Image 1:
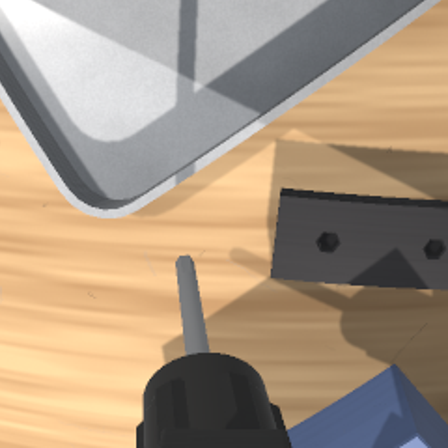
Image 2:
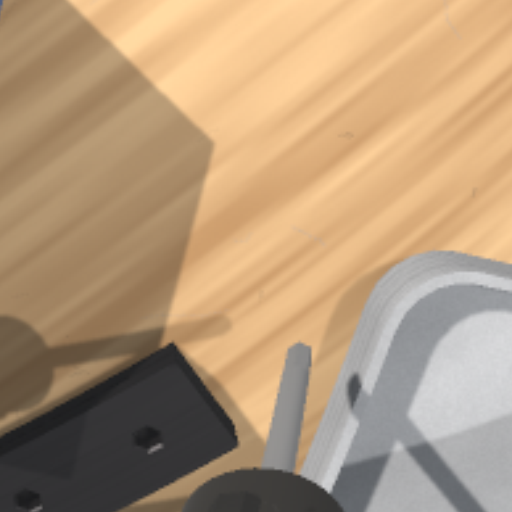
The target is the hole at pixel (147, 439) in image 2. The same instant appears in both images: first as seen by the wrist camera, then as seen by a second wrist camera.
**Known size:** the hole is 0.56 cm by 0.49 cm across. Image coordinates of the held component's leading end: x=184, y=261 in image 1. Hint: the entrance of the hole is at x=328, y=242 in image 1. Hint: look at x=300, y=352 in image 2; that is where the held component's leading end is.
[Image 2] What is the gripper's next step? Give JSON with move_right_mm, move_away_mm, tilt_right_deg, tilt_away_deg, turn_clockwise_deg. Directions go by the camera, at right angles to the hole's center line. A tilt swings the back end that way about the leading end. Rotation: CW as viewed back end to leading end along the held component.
{"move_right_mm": -31.6, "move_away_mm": 18.6, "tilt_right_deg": 15, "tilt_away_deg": 2, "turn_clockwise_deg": 5}
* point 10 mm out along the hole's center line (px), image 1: x=330, y=253
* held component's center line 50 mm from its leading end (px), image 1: x=201, y=379
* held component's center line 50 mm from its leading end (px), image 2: x=269, y=508
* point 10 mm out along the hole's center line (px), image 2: x=149, y=464
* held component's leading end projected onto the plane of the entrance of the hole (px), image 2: x=288, y=327
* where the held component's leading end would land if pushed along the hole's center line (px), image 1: x=191, y=247
